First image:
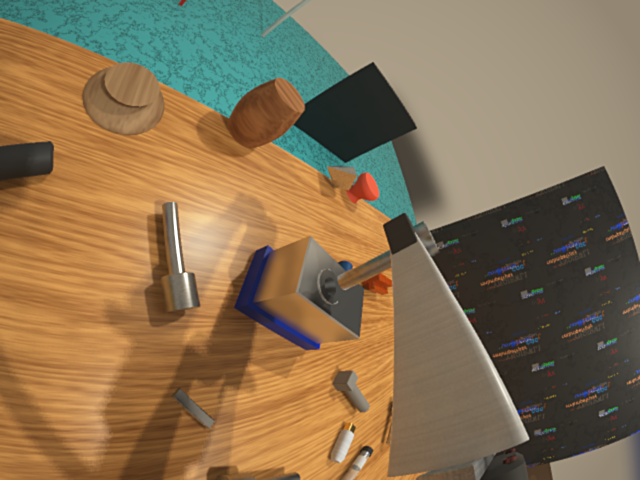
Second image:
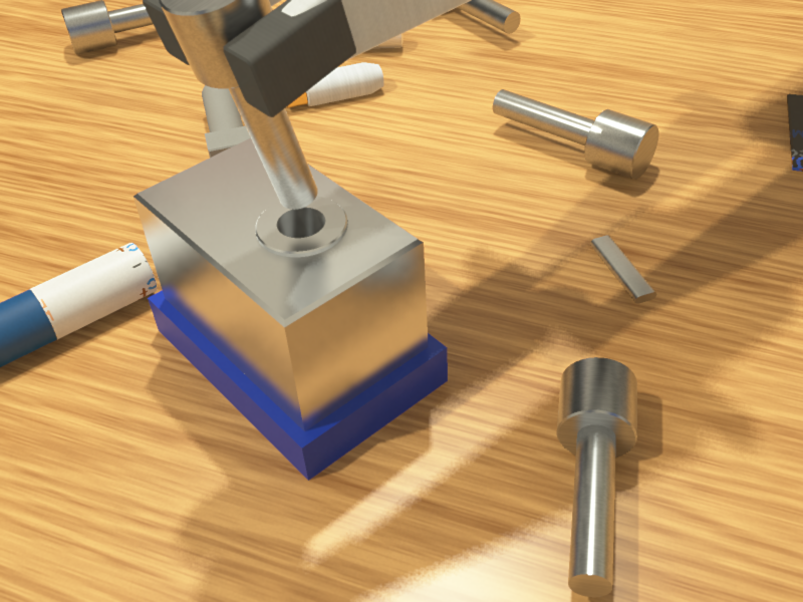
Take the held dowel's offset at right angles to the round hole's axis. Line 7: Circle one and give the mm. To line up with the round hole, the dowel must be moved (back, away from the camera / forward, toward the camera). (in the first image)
Back, away from the camera, 0.7 mm

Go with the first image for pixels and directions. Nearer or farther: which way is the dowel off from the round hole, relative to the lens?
Nearer

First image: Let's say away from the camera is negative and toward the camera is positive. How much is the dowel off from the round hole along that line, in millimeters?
+0.7 mm

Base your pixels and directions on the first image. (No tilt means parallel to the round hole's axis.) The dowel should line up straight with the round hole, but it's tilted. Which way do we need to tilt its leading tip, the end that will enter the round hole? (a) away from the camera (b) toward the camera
a

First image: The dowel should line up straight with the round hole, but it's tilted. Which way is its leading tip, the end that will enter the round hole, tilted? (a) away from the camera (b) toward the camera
b

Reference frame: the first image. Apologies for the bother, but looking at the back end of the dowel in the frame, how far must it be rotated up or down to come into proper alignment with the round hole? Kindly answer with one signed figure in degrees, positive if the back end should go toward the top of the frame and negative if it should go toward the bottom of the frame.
-10.3°

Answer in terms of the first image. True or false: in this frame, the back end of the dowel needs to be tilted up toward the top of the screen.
False

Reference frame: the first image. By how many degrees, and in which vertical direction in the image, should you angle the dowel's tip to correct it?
10.3° up
